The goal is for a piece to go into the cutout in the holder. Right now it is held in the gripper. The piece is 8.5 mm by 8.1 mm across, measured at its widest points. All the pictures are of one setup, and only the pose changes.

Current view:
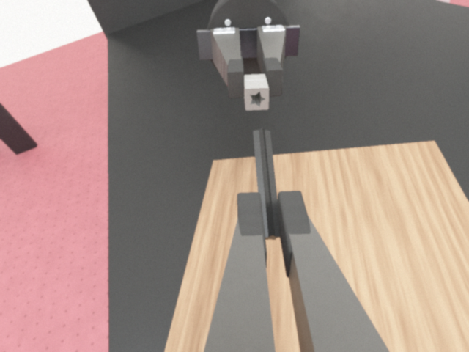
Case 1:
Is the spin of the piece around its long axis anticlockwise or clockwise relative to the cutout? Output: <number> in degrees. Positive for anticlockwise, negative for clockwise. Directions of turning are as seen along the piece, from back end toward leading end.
13
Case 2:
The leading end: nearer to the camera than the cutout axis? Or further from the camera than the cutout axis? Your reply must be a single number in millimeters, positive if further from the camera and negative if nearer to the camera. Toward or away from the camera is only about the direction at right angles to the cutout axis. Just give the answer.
5.2
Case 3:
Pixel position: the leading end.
[261, 132]
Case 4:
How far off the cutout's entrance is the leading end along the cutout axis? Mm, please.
28.4 mm

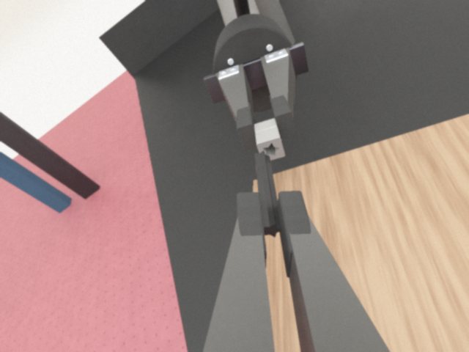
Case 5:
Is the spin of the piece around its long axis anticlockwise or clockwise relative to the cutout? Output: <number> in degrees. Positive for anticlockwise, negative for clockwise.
-14
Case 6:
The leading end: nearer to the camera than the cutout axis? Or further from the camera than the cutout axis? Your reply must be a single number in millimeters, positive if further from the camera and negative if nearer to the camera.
0.0
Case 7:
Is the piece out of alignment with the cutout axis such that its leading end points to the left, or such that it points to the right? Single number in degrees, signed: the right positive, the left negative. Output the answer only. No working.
0
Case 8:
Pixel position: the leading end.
[261, 156]
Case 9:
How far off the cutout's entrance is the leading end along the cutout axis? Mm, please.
4.4 mm

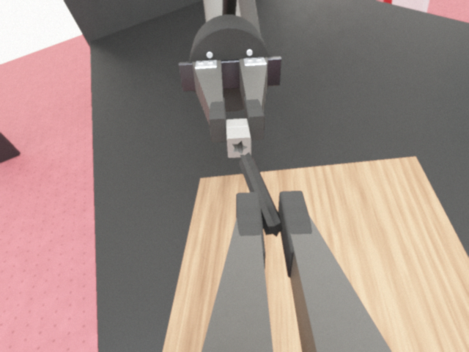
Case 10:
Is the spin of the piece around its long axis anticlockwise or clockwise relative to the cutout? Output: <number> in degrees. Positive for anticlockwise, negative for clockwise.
-8
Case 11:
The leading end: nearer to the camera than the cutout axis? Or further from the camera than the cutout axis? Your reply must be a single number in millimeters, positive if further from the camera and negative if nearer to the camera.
1.3
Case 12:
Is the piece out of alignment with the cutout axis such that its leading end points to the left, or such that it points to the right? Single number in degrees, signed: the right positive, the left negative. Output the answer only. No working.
-8
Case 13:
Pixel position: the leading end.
[245, 158]
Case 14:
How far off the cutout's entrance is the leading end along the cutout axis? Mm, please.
9.6 mm

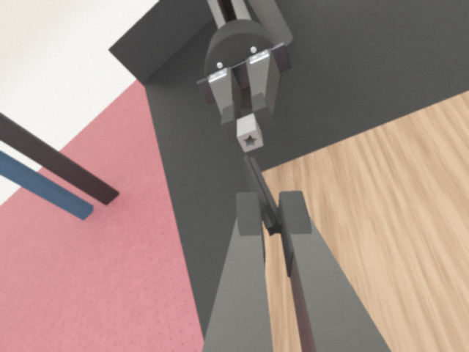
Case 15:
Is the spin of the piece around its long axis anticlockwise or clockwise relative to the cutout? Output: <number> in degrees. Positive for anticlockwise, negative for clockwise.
-1
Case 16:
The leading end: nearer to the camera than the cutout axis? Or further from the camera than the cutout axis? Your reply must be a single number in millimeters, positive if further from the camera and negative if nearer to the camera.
-5.6
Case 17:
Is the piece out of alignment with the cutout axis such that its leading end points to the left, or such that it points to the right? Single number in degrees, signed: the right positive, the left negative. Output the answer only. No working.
-11
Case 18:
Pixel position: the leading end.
[246, 161]
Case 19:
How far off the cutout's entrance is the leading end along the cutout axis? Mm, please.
29.4 mm

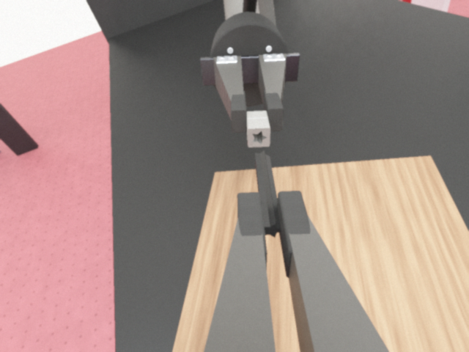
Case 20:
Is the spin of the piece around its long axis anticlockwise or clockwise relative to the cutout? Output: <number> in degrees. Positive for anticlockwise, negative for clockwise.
0
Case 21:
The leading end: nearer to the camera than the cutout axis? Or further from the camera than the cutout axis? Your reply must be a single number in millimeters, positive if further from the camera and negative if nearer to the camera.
0.0
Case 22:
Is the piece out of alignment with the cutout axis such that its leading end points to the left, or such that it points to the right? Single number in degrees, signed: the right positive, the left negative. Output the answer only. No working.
0
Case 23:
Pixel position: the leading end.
[261, 156]
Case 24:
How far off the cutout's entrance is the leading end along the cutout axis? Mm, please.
20.0 mm

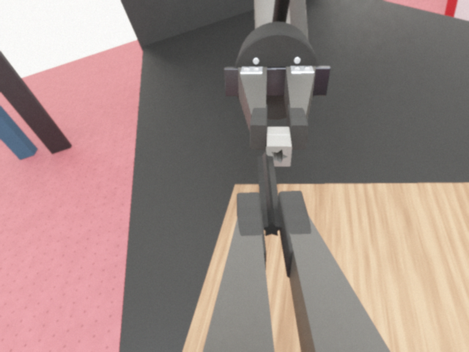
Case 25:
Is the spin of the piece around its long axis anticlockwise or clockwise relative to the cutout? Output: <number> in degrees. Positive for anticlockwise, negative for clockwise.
19
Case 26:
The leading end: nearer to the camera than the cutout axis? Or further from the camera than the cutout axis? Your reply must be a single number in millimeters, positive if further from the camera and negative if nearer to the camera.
1.0
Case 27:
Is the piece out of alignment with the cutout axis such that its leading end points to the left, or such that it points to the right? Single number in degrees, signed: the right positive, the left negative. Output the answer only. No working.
-4
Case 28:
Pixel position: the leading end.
[265, 158]
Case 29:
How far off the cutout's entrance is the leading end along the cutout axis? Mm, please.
0.4 mm

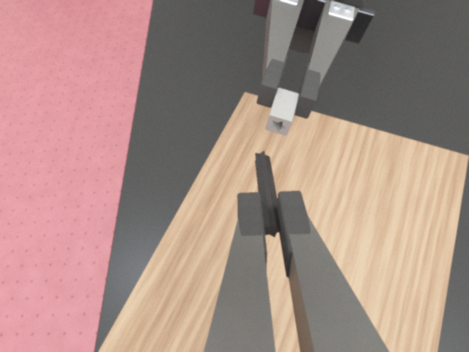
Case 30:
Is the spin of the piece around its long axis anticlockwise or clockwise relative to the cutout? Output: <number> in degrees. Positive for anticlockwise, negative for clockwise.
12
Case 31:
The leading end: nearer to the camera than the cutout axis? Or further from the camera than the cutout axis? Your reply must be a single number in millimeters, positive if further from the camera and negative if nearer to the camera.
3.5
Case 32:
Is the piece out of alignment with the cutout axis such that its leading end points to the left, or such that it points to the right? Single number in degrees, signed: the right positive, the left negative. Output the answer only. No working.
-14
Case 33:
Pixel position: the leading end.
[261, 156]
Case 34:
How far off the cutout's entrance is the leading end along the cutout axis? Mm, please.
21.3 mm
